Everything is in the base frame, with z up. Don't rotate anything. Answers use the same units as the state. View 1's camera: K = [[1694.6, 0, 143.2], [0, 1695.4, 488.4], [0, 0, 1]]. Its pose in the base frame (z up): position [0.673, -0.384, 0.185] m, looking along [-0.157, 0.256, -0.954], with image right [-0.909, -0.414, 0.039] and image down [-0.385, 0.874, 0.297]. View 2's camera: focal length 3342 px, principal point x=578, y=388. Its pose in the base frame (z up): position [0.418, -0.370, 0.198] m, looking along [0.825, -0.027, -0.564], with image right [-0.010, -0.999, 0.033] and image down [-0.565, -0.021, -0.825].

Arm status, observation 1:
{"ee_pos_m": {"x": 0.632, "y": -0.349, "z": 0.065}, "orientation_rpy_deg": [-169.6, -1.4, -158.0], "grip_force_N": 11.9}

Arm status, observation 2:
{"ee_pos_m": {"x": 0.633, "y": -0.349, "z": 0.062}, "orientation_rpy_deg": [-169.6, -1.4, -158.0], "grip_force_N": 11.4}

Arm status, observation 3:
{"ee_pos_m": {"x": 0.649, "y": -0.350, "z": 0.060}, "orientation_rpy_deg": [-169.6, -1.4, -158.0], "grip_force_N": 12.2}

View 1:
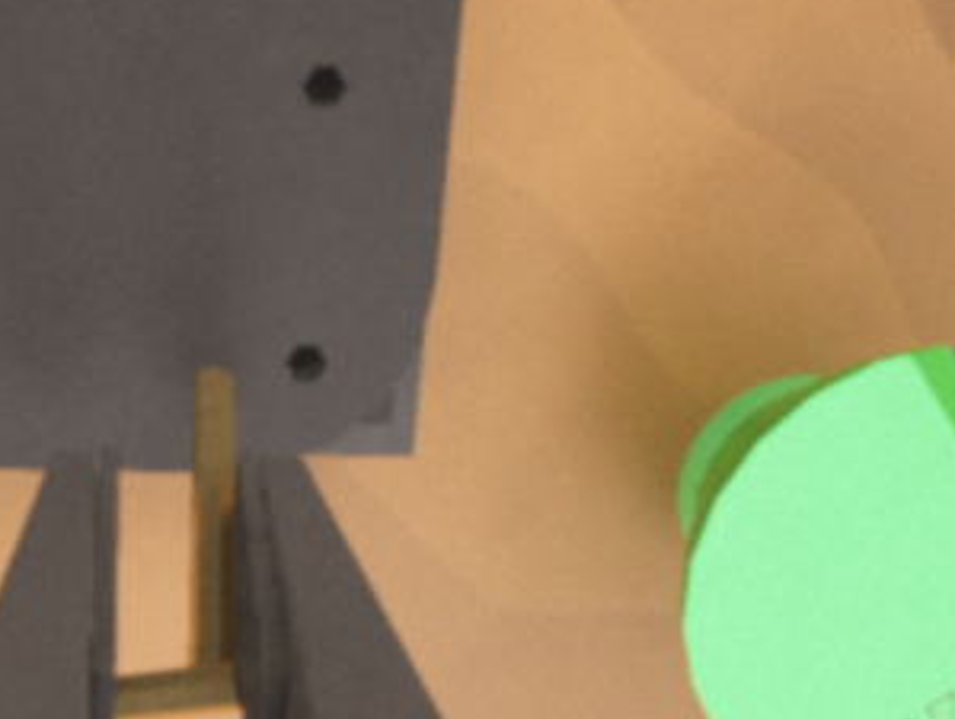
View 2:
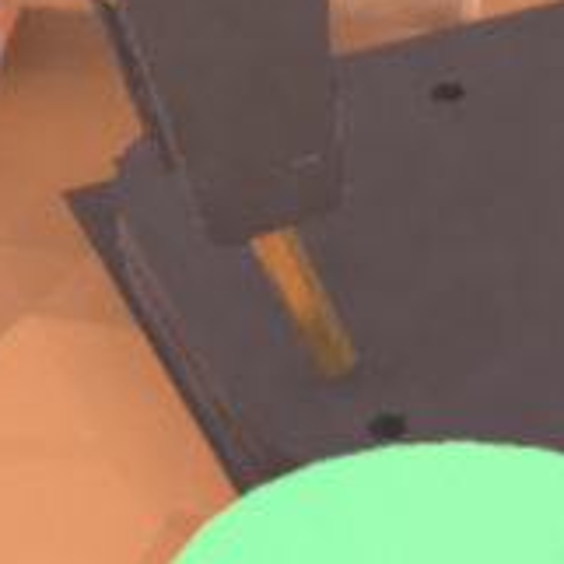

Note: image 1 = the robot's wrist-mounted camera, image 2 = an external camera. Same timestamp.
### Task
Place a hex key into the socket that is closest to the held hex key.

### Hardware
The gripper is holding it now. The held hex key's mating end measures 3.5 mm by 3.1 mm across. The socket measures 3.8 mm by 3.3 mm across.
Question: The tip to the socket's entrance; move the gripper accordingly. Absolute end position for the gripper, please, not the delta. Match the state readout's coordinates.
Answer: {"x": 0.642, "y": -0.355, "z": 0.059}
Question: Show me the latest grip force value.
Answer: 12.2 N
